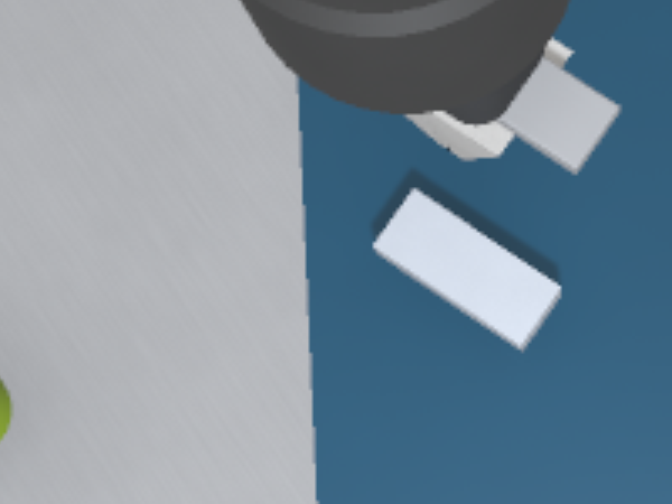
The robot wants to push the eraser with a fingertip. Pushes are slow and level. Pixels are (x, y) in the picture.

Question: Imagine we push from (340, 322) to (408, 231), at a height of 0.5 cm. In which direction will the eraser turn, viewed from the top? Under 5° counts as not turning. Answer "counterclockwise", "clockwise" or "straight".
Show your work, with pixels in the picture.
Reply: In the picture, it goes mostly up.
The center of mass is at (468, 270).
The push's line passes left of the center of mass.
Pushing up, left of the center of mass, turns it clockwise.
Answer: clockwise
